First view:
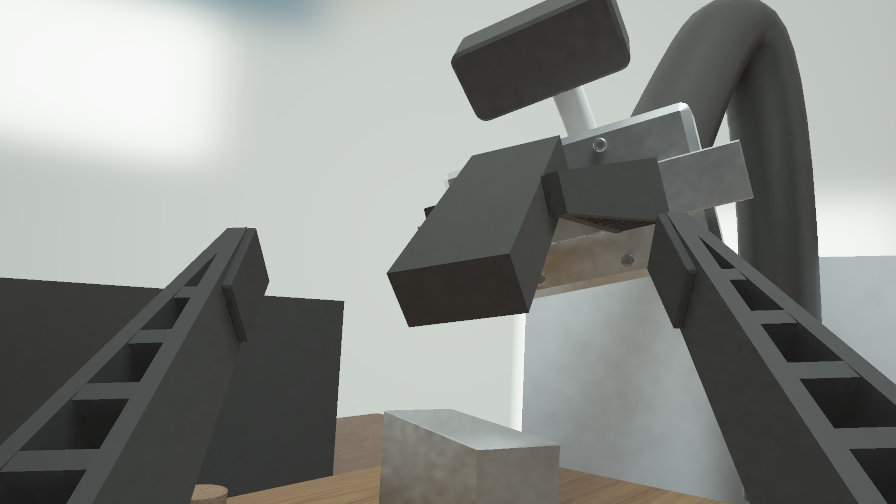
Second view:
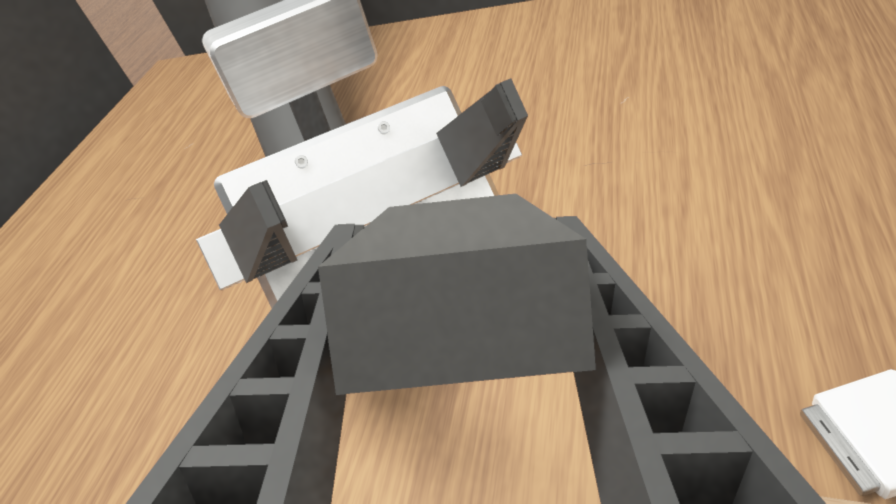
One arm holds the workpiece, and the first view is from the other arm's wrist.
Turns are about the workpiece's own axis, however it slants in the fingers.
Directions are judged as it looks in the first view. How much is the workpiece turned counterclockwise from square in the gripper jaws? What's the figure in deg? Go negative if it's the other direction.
-4

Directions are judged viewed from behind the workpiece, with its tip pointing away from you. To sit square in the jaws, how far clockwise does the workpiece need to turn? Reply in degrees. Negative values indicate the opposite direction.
4

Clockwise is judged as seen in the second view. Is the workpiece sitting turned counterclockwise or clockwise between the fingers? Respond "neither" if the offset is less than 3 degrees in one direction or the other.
Counterclockwise

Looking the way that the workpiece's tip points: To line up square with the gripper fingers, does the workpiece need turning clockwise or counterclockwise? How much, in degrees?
Clockwise, 4 degrees
